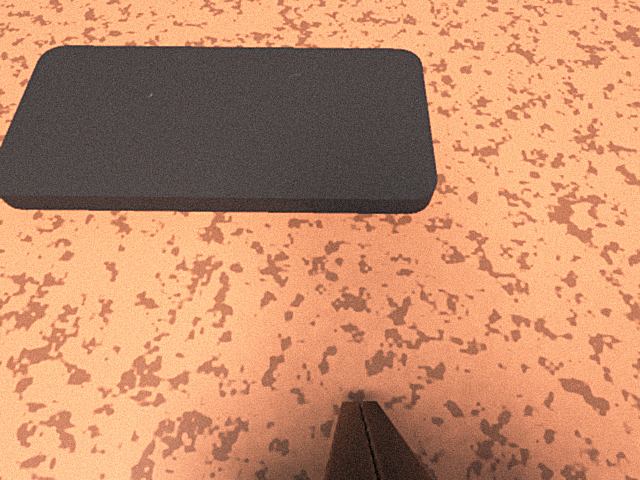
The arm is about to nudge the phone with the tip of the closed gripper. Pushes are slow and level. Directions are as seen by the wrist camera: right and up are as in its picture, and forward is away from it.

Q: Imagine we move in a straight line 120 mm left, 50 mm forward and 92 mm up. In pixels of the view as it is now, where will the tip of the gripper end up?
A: [6, 111]

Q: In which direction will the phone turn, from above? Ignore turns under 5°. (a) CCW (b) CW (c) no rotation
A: b
